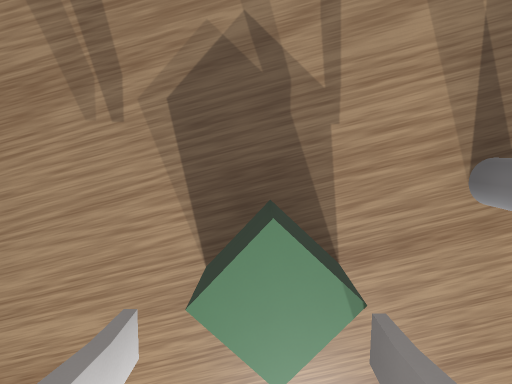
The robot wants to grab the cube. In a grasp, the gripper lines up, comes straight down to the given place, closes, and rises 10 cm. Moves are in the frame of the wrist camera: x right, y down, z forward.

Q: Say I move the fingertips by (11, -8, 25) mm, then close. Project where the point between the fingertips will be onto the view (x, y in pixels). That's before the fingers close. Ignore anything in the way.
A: (274, 301)

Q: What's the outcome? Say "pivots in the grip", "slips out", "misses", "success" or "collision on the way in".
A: success
